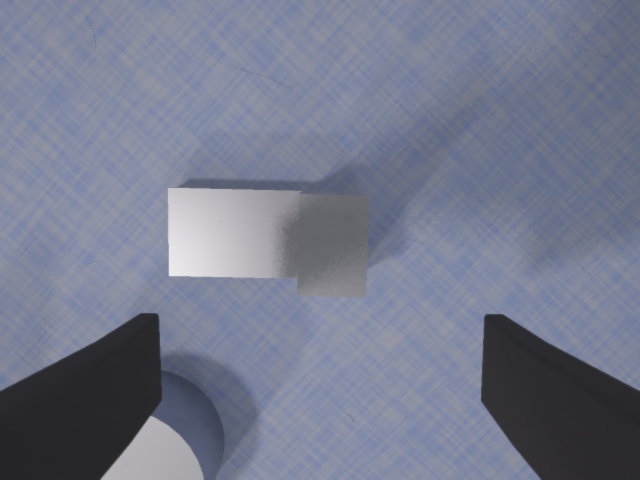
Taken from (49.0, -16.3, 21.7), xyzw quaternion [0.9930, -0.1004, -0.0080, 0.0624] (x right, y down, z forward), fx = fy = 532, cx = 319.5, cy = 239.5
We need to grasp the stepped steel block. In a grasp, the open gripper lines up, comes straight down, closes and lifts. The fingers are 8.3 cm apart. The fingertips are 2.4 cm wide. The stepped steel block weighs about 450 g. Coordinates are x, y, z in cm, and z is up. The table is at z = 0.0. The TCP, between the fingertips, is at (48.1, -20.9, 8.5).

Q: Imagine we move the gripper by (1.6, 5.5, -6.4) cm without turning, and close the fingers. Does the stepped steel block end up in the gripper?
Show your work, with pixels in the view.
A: Open fingertips: (219, 145) and (447, 146)
Their height above the table: 2.1 cm
Way in: clear.
Between the pads: nothing. They close 0.5 cm to the side of it.
Answer: No.
